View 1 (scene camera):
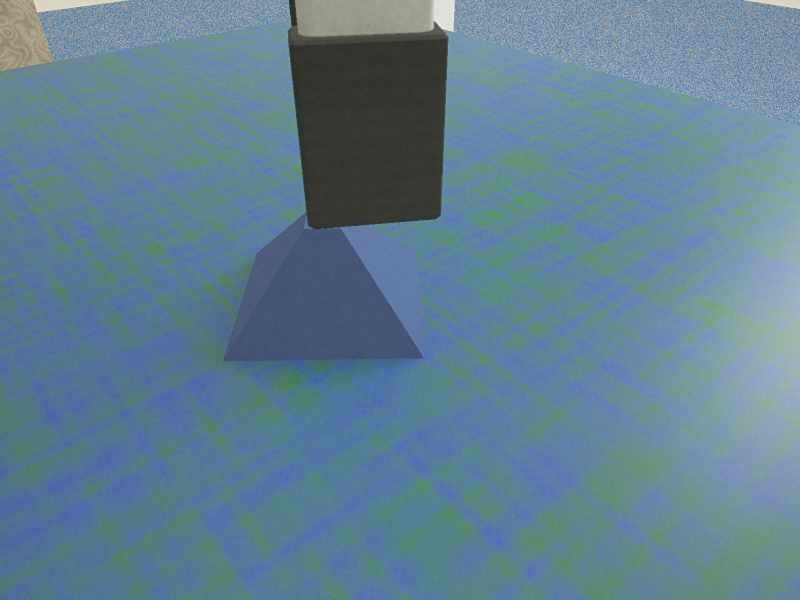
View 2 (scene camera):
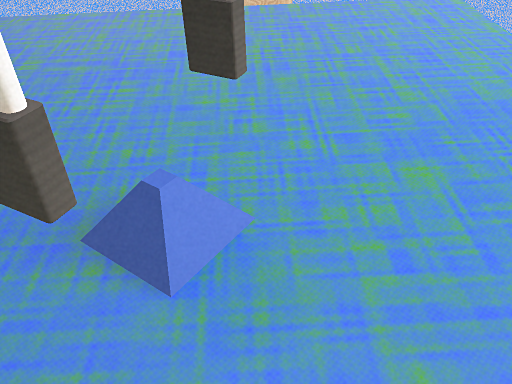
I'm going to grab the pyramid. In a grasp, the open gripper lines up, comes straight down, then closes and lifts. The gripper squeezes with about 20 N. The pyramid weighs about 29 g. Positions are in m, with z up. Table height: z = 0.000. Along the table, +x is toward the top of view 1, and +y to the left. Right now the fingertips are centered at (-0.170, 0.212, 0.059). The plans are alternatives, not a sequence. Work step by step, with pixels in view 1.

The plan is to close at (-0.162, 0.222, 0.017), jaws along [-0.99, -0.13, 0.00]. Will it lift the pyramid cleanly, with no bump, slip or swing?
Open fingertips: (320, 187) and (331, 347)
Their height above the table: 0.017 m
Way in: clear.
The fingers overlap it by 0.011 m from their tips.
They meet a corner or a slope.
That's too steep for friction to hold.
Answer: No

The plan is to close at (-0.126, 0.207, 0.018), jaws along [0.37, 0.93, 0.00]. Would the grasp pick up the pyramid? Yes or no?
Open fingertips: (271, 171) and (503, 212)
Their height above the table: 0.018 m
Way in: clear.
Between the pads: nothing. They close 0.012 m short of it.
Answer: No
